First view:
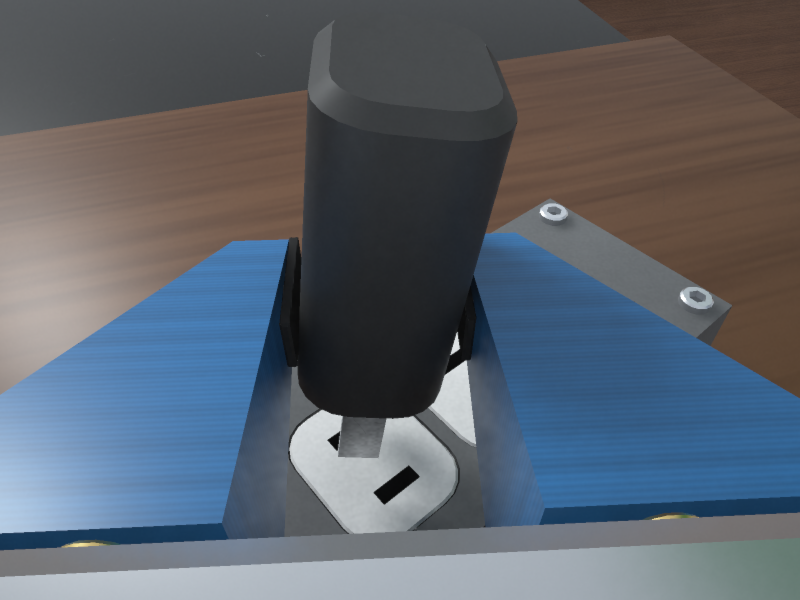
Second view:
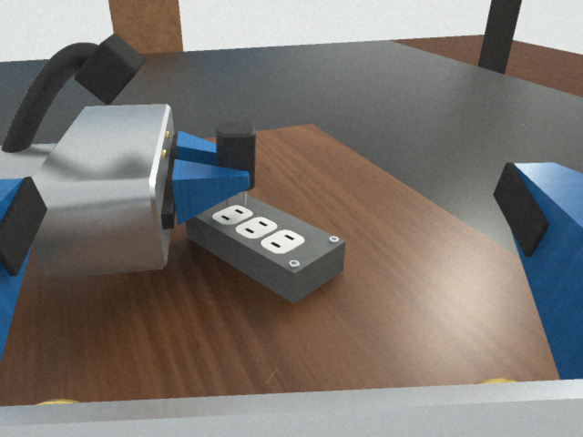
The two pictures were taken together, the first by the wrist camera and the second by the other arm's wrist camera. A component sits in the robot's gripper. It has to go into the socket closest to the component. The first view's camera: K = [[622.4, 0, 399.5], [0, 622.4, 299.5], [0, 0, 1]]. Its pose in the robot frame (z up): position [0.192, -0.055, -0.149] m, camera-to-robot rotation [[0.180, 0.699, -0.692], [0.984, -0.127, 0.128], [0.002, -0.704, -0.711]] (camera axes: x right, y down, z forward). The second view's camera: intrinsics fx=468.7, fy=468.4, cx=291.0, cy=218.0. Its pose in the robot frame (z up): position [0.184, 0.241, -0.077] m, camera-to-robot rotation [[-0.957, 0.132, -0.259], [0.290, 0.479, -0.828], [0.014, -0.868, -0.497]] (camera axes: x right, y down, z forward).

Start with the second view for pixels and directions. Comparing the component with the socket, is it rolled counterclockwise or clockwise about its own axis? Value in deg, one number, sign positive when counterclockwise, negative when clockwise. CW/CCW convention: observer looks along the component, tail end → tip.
-37

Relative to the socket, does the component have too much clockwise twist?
Yes.

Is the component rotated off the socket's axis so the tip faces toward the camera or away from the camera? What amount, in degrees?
Away, 8 degrees

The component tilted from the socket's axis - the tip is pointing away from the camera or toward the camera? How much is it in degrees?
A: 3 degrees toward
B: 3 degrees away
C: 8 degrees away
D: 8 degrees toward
C
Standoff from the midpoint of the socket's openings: 6.4 mm
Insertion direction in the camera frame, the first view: [0.00, 0.70, 0.71]
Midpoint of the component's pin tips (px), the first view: [357, 421]
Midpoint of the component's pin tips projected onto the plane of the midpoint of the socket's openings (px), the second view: [236, 212]

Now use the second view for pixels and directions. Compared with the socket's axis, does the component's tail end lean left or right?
Right

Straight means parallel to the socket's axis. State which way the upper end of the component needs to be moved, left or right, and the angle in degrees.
Left, 2 degrees
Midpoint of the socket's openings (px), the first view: [372, 458]
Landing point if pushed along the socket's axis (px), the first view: [359, 442]
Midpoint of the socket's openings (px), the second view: [232, 214]
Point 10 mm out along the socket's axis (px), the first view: [370, 424]

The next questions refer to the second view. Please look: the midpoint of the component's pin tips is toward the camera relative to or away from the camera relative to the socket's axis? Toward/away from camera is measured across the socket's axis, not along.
Away
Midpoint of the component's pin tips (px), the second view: [236, 205]
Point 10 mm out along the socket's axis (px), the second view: [231, 202]

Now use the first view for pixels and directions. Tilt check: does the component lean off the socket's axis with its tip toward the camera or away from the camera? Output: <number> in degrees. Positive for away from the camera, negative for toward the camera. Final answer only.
-1

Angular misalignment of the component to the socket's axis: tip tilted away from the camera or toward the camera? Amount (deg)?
Toward, 1 degree

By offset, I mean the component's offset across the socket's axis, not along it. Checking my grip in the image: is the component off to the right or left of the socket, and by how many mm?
Left, 2.0 mm

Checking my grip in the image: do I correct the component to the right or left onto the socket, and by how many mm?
Right, 2.0 mm
